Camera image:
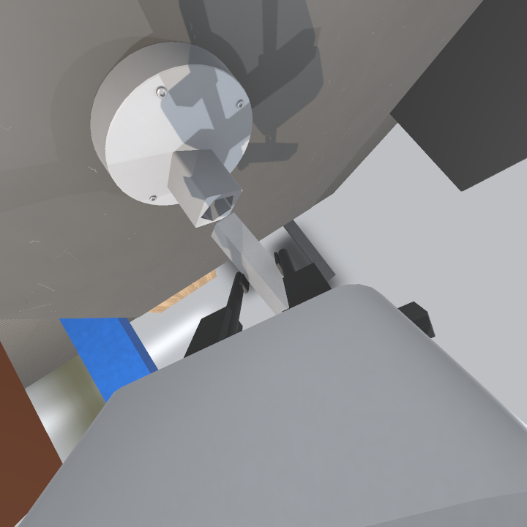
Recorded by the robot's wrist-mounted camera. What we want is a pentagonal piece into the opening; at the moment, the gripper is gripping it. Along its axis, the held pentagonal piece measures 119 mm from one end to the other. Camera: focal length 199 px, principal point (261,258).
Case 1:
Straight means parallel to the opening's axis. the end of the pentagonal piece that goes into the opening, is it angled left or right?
left
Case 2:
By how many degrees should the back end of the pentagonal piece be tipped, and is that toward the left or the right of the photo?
4°, toward the left.
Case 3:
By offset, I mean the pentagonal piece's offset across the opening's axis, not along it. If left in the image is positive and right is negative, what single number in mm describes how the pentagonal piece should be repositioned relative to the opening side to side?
-4 mm
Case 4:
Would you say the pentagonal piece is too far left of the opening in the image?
Yes
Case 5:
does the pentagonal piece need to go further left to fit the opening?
no
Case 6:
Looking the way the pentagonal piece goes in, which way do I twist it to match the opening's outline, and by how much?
Clockwise, 20°
